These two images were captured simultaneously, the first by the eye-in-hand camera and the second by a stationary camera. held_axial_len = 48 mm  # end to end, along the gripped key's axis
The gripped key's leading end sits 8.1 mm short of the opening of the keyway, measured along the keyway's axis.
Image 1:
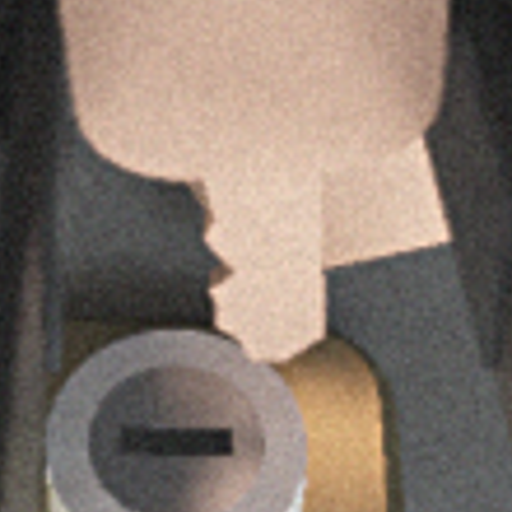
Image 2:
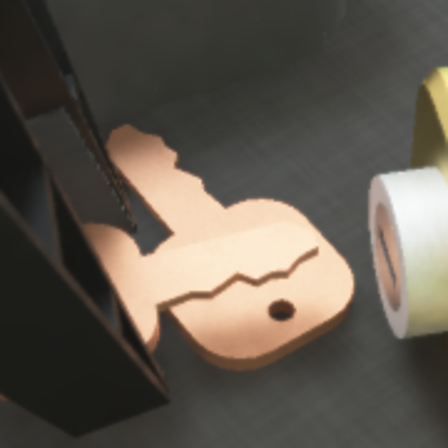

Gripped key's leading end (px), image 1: (267, 351)
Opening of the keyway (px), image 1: (176, 441)
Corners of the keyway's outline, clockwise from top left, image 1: (119, 426), (233, 428), (233, 457), (118, 454)
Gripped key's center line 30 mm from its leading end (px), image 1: (257, 95)
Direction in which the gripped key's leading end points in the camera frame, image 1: [0.07, 0.72, 0.69]
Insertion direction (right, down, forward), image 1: [0.00, 0.68, 0.74]
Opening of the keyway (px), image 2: (387, 257)
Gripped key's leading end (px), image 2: (316, 243)
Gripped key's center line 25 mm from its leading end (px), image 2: (135, 289)
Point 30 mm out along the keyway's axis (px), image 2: (162, 291)
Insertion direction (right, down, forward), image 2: [0.96, -0.14, 0.23]
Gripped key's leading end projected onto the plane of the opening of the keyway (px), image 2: (374, 234)
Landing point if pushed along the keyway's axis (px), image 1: (262, 403)
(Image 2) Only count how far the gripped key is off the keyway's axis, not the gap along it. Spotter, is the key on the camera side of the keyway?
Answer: No
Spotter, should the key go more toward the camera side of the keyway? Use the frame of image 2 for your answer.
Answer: Yes
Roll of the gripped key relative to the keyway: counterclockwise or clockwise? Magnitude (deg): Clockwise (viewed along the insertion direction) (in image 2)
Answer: Counterclockwise, 2 degrees
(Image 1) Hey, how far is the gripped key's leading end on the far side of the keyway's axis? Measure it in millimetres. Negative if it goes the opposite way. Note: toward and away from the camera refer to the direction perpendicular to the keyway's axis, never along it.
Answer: +4.2
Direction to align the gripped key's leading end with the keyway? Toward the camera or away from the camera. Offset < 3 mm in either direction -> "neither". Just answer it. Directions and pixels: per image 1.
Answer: Toward
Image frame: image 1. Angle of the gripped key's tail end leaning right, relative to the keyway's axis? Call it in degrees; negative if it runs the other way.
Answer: -4
